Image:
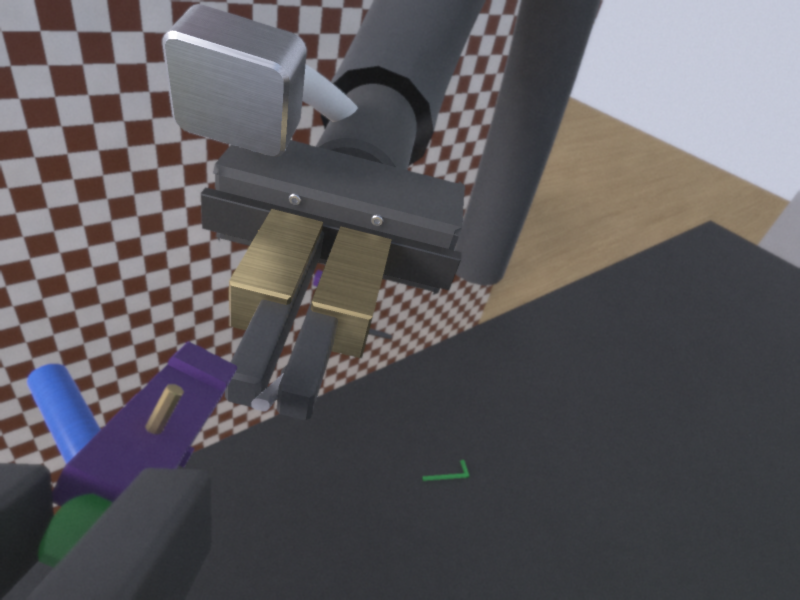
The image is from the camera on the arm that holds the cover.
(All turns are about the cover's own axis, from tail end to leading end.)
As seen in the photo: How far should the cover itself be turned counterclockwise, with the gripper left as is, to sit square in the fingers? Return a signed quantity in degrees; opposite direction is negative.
28
